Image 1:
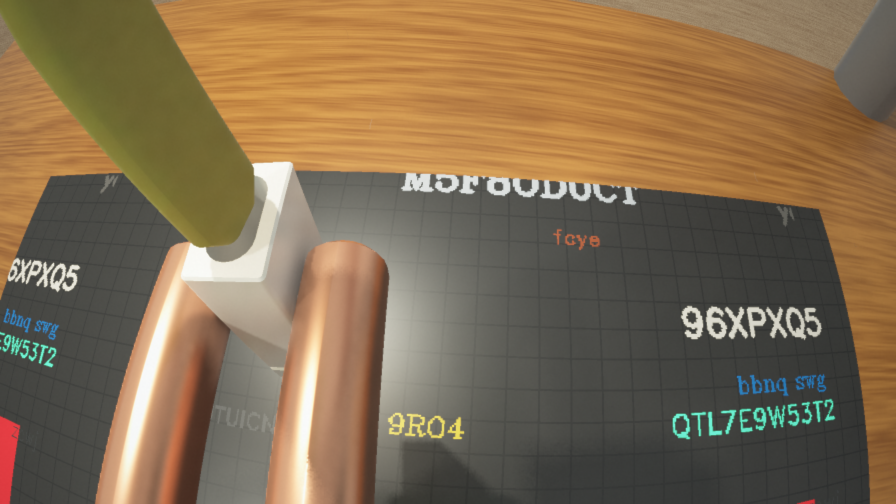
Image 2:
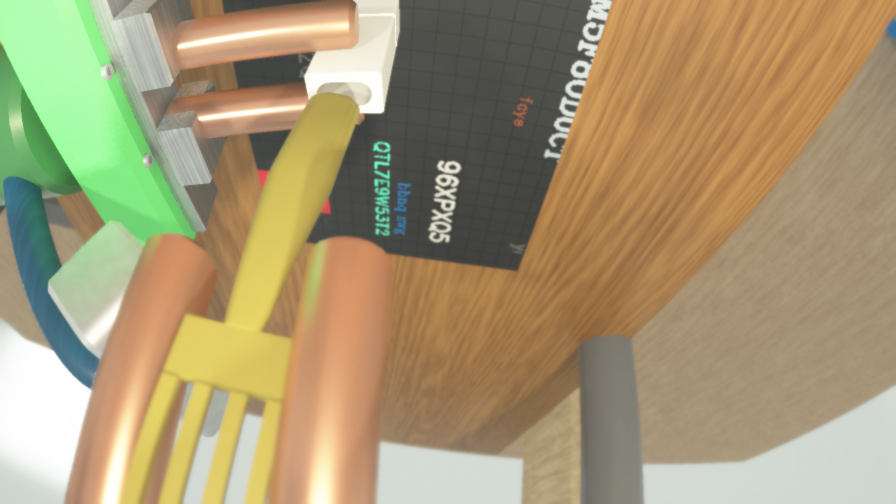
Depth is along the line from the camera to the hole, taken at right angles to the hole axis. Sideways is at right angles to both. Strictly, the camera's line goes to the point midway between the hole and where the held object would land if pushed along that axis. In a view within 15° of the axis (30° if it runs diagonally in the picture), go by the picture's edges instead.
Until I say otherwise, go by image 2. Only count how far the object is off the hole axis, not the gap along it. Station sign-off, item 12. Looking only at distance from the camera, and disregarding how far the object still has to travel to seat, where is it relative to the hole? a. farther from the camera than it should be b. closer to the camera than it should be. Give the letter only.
a
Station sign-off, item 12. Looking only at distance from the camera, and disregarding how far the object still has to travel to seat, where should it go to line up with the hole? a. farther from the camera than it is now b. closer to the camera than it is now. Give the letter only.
b
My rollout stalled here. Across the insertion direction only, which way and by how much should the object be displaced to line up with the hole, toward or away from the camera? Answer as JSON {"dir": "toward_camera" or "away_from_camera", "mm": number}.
{"dir": "toward_camera", "mm": 1}
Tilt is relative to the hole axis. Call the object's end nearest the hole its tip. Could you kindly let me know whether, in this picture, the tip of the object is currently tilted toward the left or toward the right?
The tip is tilted toward the right.
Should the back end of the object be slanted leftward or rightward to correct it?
It should be slanted rightward.
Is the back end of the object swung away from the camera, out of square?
No
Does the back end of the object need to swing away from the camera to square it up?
Yes
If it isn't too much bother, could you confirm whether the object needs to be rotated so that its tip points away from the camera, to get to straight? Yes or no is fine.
No
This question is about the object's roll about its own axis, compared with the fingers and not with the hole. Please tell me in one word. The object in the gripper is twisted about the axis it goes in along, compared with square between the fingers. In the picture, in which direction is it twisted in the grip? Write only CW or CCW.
CW
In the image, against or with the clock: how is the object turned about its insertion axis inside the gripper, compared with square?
with the clock
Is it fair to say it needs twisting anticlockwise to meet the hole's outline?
Yes
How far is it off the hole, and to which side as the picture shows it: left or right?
1 mm to the left
